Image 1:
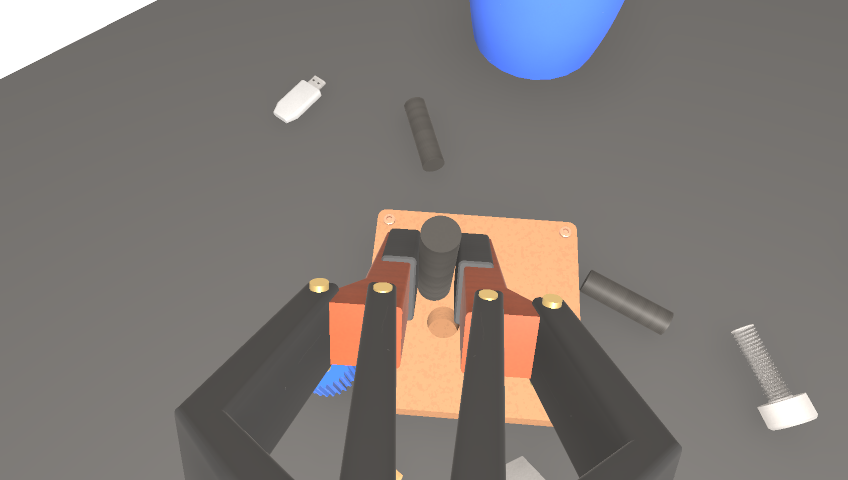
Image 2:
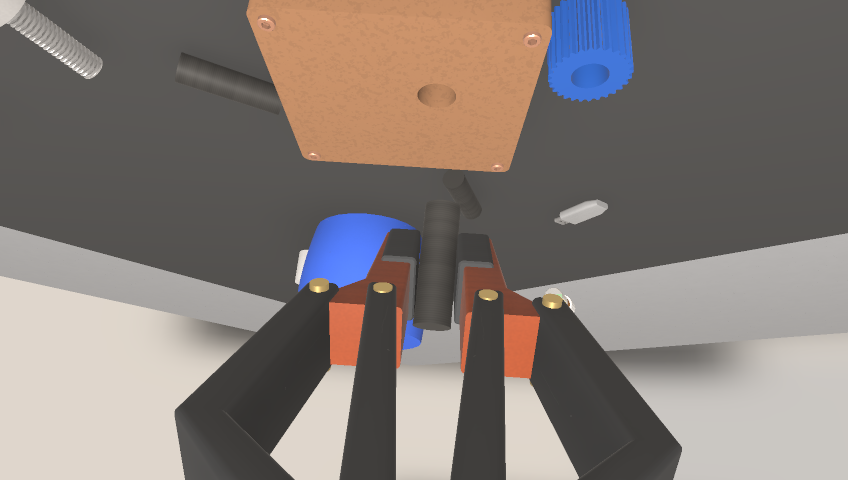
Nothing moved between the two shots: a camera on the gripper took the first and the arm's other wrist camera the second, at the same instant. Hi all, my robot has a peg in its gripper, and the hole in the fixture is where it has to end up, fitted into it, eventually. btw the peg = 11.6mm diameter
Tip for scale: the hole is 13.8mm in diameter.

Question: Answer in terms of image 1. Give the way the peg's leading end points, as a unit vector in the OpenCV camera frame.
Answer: [-0.04, 0.42, 0.90]
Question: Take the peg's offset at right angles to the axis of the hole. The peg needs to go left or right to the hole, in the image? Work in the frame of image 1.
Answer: Right
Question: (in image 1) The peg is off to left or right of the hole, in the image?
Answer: Left
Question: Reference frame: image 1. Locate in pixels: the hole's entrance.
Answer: (443, 322)
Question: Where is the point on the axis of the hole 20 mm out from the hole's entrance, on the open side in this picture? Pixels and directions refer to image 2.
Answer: (433, 144)
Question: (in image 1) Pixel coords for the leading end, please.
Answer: (434, 285)
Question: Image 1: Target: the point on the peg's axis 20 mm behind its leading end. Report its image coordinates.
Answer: (437, 261)
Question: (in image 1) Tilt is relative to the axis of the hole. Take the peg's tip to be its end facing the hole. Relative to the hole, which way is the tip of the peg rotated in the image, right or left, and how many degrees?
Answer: Left, 2 degrees
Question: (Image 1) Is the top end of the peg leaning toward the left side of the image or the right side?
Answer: Right side
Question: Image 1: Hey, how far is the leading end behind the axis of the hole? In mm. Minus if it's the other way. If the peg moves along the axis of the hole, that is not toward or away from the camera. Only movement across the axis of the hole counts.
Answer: 1.0
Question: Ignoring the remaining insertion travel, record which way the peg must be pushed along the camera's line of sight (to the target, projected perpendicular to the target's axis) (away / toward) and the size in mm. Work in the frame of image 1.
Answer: Toward, 1.0 mm
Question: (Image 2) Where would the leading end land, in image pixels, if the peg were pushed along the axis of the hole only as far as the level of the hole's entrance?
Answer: (449, 98)
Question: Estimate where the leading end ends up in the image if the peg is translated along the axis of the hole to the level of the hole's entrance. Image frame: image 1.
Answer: (432, 319)
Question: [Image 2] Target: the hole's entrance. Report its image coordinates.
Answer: (436, 96)
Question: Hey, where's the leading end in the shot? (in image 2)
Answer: (443, 207)
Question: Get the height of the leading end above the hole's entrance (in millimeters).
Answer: 42.6
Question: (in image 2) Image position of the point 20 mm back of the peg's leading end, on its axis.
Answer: (437, 265)
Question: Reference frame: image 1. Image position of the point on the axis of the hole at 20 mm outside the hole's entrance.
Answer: (444, 308)
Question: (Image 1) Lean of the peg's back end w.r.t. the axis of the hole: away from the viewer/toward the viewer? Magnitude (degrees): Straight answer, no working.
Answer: 2° away
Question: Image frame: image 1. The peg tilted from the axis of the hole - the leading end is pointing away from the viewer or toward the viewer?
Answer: toward
